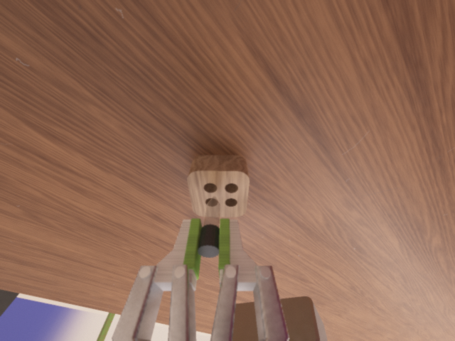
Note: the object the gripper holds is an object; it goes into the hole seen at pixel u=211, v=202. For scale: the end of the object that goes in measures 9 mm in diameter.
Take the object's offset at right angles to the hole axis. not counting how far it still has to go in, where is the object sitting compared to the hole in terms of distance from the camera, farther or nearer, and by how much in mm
nearer, 8.9 mm
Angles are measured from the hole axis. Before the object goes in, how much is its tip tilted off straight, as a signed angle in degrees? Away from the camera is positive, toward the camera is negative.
+4°
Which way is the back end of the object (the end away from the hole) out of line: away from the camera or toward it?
Toward it
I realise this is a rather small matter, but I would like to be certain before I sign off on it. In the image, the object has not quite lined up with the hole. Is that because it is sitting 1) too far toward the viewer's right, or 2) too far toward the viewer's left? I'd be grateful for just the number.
1
